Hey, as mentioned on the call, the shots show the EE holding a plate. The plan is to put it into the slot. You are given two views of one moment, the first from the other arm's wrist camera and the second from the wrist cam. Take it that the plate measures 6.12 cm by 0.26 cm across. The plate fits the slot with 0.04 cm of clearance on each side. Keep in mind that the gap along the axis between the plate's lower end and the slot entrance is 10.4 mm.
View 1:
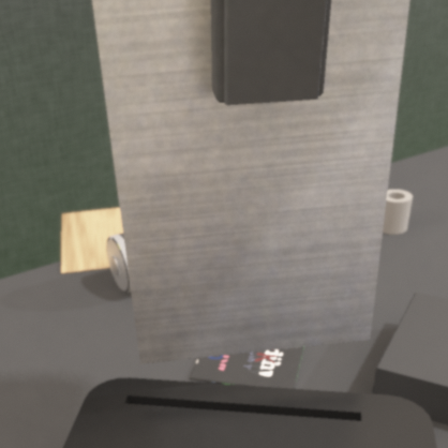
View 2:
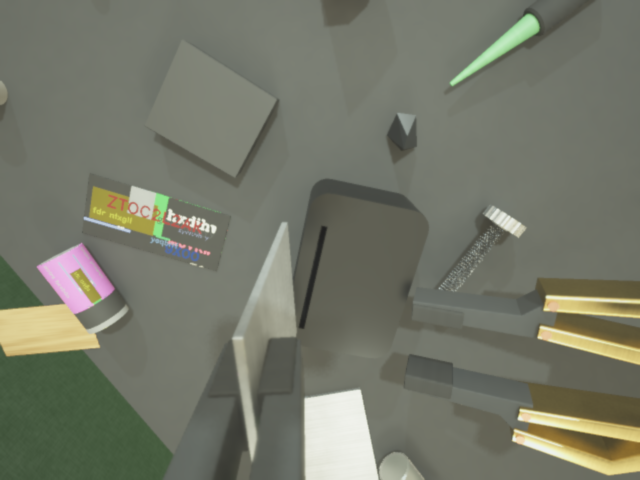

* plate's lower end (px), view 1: (255, 349)
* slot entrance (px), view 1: (240, 407)
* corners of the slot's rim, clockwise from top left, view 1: (127, 395), (361, 412), (361, 421), (124, 403)
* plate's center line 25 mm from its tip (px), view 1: (254, 264)
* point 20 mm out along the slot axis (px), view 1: (240, 346)
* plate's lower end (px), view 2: (289, 279)
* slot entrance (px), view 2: (312, 279)
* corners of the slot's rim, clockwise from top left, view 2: (321, 225), (327, 226), (304, 329), (298, 328)
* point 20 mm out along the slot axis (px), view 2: (311, 298)
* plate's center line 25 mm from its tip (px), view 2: (283, 305)
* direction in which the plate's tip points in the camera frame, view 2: [0.03, -0.35, 0.94]
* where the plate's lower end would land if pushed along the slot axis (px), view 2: (291, 271)
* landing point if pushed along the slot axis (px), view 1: (254, 379)
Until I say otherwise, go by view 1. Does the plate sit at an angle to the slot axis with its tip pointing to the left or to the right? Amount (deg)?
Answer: 1° right
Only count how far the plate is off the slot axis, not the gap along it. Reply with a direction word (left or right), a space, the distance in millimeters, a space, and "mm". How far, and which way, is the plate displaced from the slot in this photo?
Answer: right 3.8 mm
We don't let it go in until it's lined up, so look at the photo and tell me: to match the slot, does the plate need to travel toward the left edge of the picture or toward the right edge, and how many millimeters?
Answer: Toward the left edge, 3.8 mm
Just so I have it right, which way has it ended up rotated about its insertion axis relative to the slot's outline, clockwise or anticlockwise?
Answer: Anticlockwise
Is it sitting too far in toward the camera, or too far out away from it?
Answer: Too far out away from it
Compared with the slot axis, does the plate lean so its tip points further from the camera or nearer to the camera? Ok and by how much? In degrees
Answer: 2° nearer
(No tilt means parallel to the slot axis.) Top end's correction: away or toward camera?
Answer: toward
